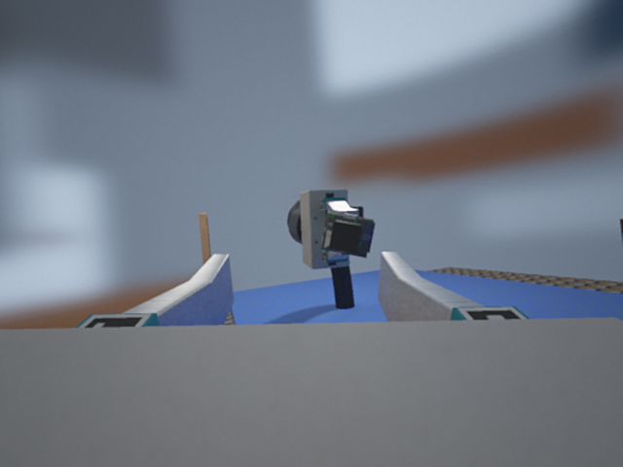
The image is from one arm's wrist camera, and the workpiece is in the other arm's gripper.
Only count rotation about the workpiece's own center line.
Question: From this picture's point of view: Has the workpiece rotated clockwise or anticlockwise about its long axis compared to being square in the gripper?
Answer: Clockwise
